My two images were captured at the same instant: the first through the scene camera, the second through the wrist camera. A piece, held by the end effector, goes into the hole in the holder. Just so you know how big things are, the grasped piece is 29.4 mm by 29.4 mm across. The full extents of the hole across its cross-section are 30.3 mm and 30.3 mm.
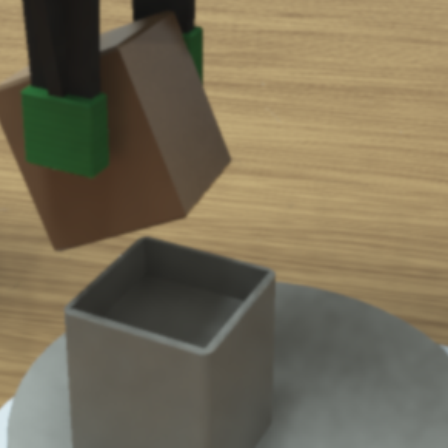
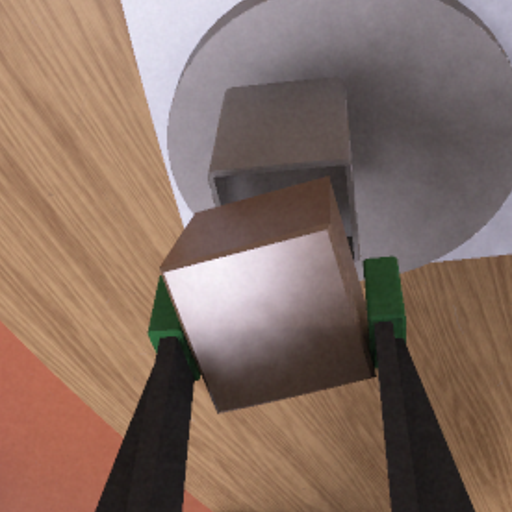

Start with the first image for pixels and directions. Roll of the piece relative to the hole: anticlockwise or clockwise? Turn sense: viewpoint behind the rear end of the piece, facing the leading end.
anticlockwise

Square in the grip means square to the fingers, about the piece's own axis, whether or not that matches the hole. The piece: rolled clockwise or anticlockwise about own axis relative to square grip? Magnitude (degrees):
anticlockwise, 10°

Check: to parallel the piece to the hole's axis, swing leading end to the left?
yes

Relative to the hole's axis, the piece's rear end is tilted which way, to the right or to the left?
left

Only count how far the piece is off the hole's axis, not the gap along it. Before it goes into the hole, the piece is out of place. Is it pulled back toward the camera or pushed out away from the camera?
Pushed out

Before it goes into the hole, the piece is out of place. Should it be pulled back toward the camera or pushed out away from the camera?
Pulled back

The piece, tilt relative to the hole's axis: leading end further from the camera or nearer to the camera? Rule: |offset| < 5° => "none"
nearer

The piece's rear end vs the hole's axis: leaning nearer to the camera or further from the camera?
further
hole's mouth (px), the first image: (172,289)
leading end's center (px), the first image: (147,207)
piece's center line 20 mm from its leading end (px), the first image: (110,116)
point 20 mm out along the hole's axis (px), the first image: (171,203)
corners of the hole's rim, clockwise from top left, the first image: (70,308), (144,238), (269,271), (204,348)
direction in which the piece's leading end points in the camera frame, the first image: [0.36, 0.92, 0.16]
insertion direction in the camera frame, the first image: [0.00, 0.92, 0.39]
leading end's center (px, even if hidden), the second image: (281,257)
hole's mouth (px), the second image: (287,221)
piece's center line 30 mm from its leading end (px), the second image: (271,315)
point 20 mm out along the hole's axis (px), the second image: (285,281)
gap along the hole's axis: 17.9 mm
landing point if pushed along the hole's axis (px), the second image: (283,204)
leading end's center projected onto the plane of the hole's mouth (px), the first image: (149,283)

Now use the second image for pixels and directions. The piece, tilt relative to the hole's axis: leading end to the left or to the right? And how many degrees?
right, 3°

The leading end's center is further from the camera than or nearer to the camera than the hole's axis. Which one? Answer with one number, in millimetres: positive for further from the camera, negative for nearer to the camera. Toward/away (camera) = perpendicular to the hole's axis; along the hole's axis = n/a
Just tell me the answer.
-5.2
